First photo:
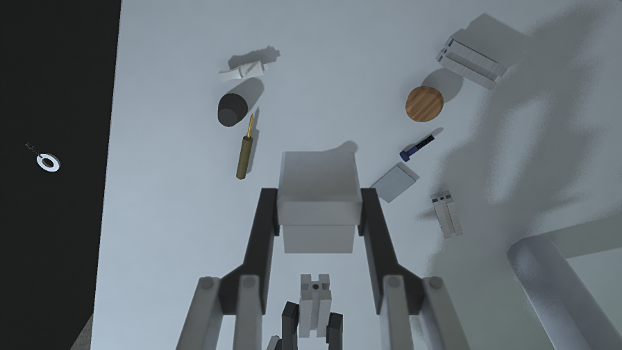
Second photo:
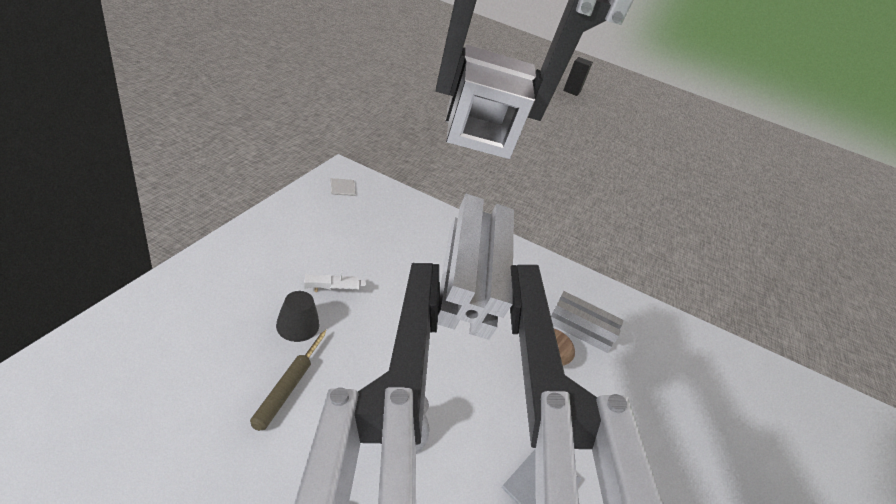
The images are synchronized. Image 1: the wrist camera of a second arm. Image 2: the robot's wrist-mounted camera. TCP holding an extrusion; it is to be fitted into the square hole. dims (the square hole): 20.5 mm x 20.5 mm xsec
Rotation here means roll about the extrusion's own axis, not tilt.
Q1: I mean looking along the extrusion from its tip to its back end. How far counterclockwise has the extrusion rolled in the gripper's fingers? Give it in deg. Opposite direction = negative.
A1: 19

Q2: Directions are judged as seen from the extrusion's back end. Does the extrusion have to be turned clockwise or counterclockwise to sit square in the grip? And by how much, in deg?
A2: counterclockwise, 19°

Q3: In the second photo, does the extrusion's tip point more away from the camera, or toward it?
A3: away

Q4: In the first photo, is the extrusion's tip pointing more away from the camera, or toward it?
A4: toward
